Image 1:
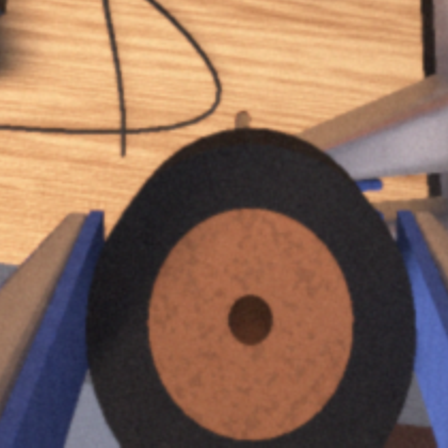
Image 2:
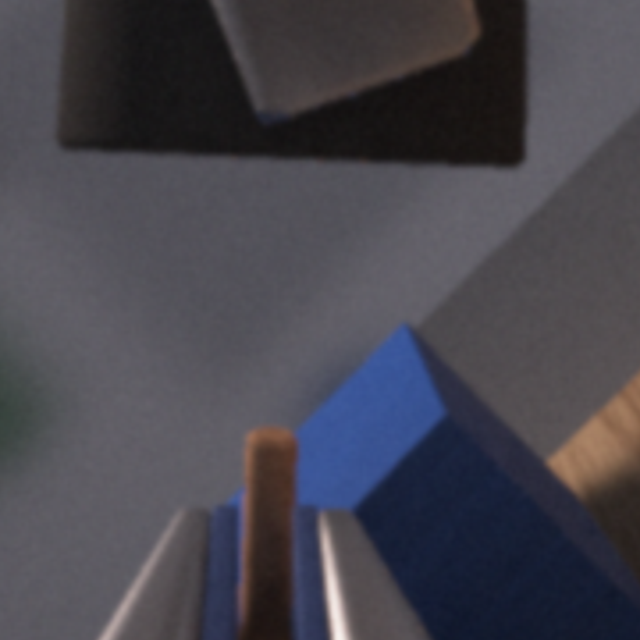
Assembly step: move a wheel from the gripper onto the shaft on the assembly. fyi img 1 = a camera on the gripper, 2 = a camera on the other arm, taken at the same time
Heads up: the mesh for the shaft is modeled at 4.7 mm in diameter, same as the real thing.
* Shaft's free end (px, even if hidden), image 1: [234, 217]
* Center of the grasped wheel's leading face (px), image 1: [250, 269]
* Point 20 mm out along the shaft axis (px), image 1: [231, 260]
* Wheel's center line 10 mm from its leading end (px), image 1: [250, 302]
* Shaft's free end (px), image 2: [272, 433]
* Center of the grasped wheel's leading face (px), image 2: [288, 159]
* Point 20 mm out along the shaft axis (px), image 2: [280, 209]
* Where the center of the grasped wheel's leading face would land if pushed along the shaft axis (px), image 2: [278, 444]
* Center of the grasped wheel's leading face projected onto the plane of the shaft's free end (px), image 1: [250, 215]
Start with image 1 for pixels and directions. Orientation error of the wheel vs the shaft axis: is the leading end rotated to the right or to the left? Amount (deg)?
0°
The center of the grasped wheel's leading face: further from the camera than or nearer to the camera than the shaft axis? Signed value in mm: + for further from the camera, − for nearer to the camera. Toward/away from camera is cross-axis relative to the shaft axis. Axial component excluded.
-1
